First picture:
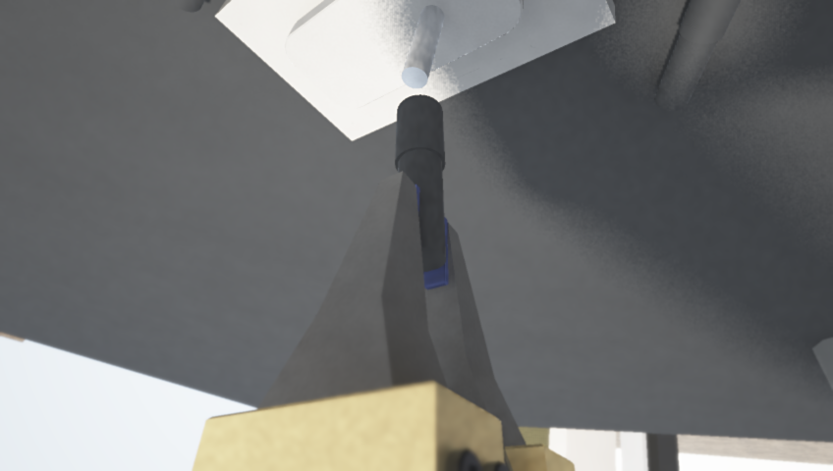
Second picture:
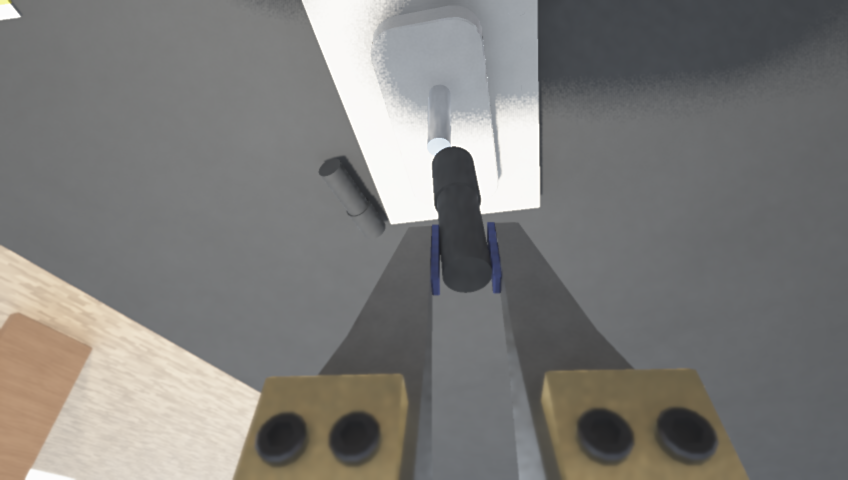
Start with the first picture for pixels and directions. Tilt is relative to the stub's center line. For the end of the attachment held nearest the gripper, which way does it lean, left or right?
right
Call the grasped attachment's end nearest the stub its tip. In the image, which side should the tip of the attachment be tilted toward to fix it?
Right
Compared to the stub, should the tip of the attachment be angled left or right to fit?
Right.
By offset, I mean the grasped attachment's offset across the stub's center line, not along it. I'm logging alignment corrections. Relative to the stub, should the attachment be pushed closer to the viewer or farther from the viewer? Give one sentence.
It should be pushed closer to the viewer.
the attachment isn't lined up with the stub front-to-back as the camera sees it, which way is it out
back, away from the camera
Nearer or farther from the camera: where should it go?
nearer
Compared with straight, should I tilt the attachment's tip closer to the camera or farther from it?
Closer to the camera.
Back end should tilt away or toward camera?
away
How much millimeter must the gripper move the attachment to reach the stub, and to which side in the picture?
3.5 mm to the left
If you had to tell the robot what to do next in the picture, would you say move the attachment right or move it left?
I'd say move it left.
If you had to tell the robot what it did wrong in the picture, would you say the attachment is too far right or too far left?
I'd say it's too far right.
